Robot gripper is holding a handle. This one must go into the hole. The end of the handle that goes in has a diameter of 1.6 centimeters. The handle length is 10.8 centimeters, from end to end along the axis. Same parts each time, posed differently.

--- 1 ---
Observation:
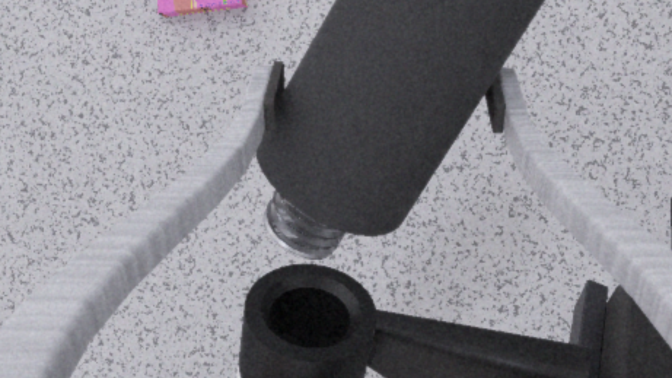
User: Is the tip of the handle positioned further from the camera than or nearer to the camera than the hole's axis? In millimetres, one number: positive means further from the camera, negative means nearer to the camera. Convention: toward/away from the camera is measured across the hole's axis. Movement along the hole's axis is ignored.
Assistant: 1
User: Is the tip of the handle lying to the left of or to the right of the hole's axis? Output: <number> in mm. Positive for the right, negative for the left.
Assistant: -5

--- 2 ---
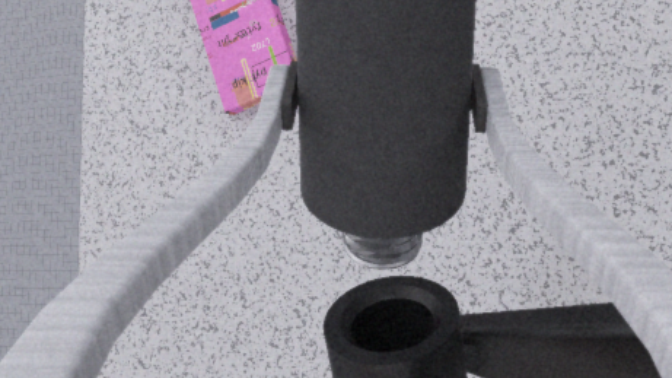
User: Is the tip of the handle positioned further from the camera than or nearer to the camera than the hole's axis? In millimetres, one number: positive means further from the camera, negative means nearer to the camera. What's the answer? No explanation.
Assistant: 6
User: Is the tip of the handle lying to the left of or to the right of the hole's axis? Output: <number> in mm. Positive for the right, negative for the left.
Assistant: 1

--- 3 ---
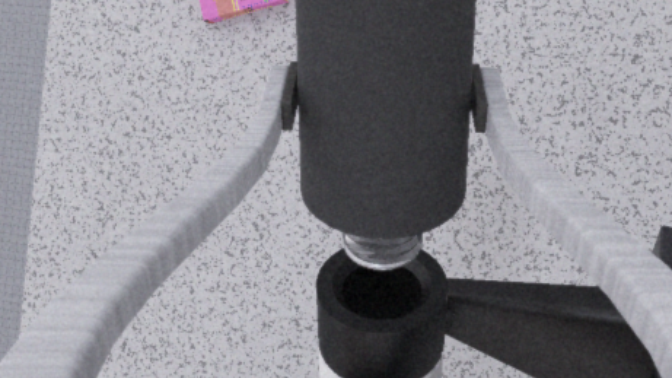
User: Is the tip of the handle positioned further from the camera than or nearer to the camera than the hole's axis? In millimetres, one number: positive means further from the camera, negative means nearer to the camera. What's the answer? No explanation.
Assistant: 0
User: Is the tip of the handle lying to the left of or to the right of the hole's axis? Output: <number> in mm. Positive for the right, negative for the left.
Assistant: 0

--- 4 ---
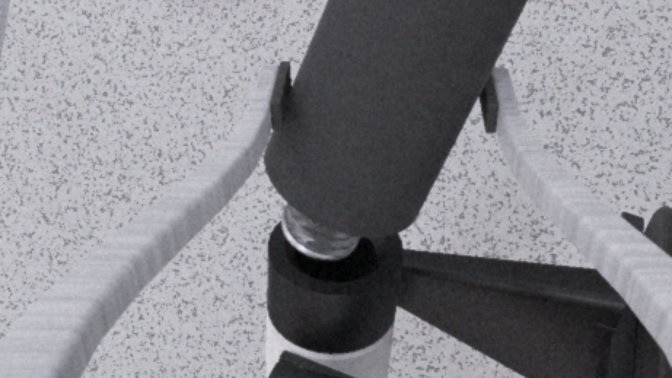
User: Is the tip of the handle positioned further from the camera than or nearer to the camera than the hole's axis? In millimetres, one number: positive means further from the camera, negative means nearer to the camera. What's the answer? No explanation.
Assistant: 0
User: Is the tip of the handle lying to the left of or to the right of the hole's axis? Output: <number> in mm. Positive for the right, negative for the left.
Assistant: -4

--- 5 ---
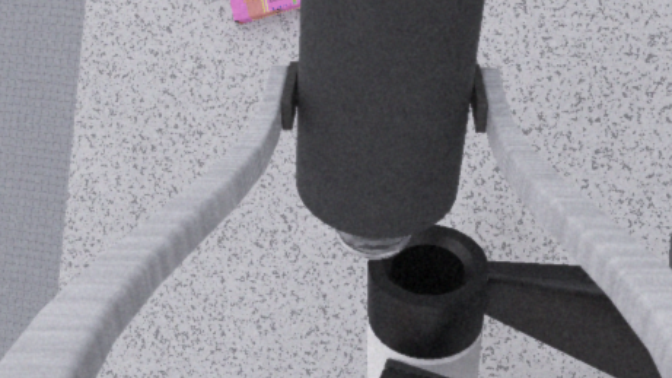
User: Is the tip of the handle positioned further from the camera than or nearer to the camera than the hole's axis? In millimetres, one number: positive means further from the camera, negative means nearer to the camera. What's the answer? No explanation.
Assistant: -9
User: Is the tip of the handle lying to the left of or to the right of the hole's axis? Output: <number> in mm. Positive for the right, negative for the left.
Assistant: -12

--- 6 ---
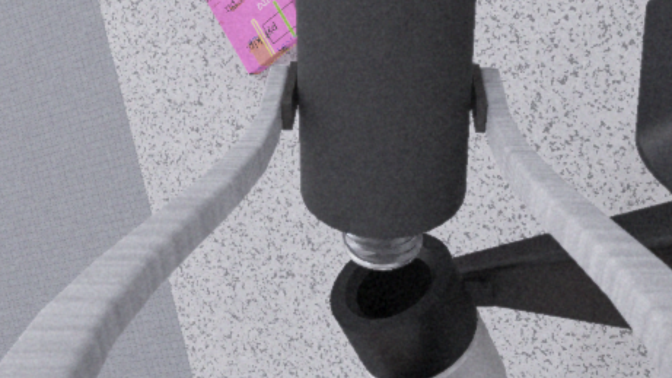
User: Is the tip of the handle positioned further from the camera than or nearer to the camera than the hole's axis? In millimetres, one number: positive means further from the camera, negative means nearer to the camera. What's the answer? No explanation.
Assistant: -1
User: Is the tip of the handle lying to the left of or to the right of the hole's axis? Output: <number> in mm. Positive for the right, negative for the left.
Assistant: 2
